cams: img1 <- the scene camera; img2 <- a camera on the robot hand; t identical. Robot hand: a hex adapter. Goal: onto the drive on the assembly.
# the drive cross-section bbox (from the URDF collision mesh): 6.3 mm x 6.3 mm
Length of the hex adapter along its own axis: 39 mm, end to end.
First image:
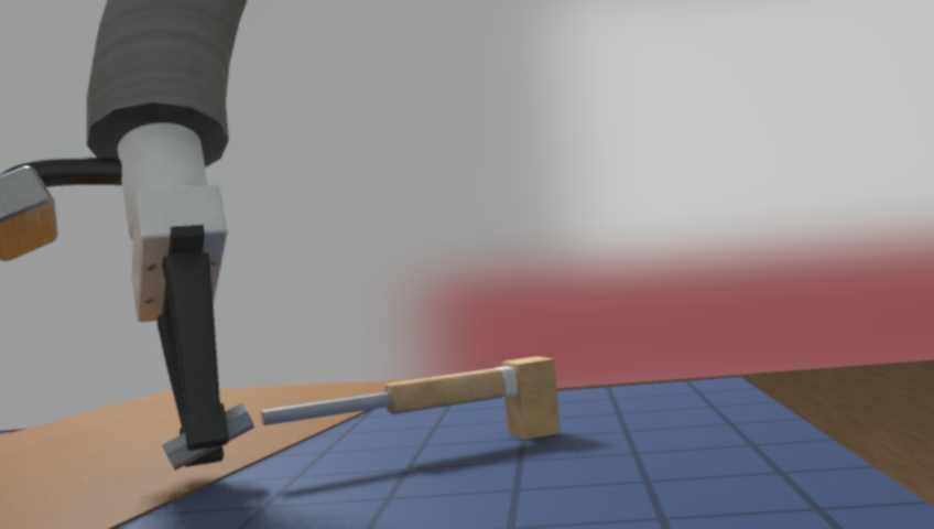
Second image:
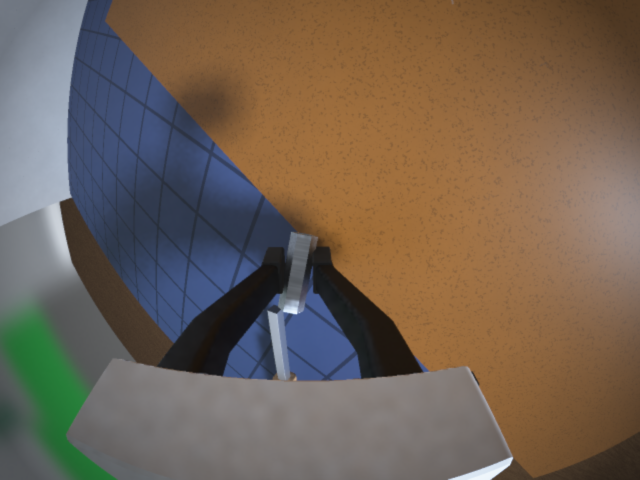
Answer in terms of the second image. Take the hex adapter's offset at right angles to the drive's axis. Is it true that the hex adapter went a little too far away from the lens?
No

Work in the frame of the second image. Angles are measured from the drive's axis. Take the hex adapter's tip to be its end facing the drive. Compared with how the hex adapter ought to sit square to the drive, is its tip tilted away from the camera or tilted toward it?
Toward it

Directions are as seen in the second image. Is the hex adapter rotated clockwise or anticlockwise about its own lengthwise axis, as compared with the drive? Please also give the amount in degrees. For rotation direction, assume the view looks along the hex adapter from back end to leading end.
27.6° anticlockwise

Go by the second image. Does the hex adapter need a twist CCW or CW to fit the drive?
It needs a 27.6° twist CW.

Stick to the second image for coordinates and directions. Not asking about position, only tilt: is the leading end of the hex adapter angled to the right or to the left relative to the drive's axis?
left

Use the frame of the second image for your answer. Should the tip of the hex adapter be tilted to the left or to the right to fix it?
The tip should be tilted to the right.
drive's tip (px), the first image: (262, 418)
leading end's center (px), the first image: (248, 415)
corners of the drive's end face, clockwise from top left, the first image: (260, 410), (263, 411), (264, 426), (261, 424)
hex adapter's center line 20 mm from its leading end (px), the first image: (208, 436)
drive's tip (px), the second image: (275, 309)
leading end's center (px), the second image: (290, 309)
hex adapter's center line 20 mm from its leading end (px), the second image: (297, 272)
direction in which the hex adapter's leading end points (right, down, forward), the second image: [-0.19, 0.98, 0.10]
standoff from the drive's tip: 0.004 m
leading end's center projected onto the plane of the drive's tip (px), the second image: (291, 315)
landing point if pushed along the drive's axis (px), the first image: (258, 413)

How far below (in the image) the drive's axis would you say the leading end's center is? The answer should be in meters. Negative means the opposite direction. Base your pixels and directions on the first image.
-0.002

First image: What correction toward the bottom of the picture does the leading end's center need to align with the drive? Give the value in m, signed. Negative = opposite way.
0.002
